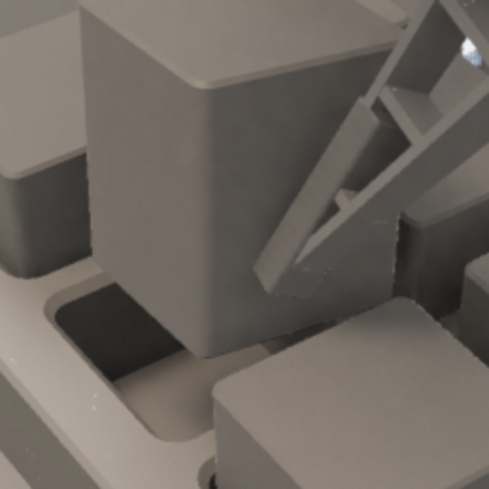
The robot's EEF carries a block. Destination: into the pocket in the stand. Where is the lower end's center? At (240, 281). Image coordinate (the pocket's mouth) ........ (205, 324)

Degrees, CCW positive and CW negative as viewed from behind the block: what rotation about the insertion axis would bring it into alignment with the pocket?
3°

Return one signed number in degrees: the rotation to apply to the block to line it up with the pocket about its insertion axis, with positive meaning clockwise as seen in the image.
-3

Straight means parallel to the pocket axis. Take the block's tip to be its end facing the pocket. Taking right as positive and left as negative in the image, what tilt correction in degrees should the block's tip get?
2°

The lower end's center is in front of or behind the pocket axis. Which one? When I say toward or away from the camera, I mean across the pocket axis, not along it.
in front

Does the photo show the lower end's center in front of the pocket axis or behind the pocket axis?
in front

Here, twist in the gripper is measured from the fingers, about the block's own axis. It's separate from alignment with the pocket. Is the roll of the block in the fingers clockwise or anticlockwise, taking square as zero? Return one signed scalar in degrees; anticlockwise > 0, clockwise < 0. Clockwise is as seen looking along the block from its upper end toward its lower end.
5

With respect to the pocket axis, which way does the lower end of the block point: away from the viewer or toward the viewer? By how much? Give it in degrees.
11 deg toward

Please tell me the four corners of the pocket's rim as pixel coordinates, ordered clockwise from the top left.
(44, 304), (237, 221), (369, 345), (170, 442)

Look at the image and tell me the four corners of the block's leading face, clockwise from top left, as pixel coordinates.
(92, 259), (274, 211), (391, 302), (202, 361)

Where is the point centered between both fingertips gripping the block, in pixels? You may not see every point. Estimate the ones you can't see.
(212, 172)

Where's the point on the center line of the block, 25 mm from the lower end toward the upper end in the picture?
(242, 160)

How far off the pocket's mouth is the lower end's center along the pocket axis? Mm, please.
12.2 mm

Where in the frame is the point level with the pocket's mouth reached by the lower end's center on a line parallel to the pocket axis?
(241, 328)

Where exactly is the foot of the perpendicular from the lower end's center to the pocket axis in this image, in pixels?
(203, 277)
